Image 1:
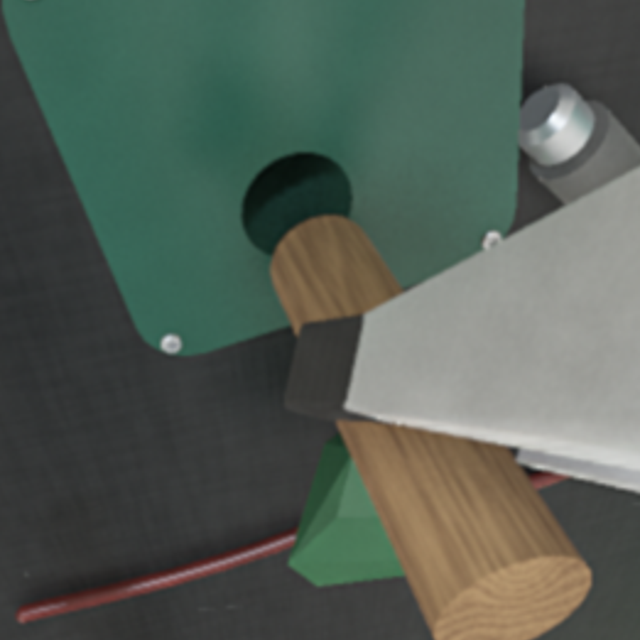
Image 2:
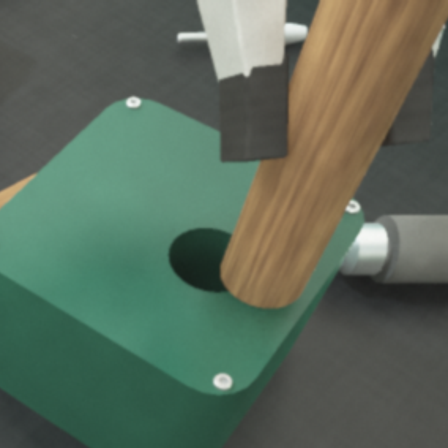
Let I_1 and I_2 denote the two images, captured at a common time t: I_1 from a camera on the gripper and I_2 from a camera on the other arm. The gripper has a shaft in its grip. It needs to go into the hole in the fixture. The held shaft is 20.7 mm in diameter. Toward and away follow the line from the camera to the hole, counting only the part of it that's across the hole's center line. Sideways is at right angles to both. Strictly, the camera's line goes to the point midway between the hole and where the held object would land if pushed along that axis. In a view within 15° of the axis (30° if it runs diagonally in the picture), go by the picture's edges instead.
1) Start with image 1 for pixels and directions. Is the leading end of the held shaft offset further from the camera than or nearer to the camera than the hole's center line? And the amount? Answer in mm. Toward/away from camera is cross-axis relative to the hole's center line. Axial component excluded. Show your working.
Image 1: tip at (321, 263), hole at (297, 208)
Image 2: tip at (262, 275), hole at (210, 259)
Let g be the gap along the axis, d the offset away from image 1's camera, and s the offset to the right in image 1
s ≈ -0.9 mm
In image 1 it looks 11.7 mm out along the axis: 0.53 g + 0.85 d = 11.7
In image 2 it looks -0.1 mm out along the axis: 0.69 g - 0.01 d + 0.72 s = -0.1
Solving: g = 1.0 mm, d = 13.2 mm
Answer: Further, 13.2 mm
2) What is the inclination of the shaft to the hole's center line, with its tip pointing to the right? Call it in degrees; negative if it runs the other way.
-1
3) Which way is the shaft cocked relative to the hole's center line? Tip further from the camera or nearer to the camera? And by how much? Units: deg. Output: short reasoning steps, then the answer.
Tip at (321, 263)
50 mm back along its center line: (414, 432)
If it were straight, that would be at (411, 436)
The difference has a component of 2.0 px nearer to the camera
At about 4.1 px/mm, that's 2.0 / 4.1 = 0.5 mm
Its tail end leans asin(0.5 / 50) = 1° that way, so its tip points further from the camera
Answer: Further, 1 degree
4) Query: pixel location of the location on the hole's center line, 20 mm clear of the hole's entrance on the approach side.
(327, 265)
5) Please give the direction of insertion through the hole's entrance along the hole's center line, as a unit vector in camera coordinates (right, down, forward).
[-0.23, -0.70, 0.68]
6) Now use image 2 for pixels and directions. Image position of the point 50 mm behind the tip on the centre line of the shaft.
(338, 105)
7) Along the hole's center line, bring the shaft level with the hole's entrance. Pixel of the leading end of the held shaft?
(261, 278)
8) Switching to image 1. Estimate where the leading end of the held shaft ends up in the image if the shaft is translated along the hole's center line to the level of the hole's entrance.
(319, 261)
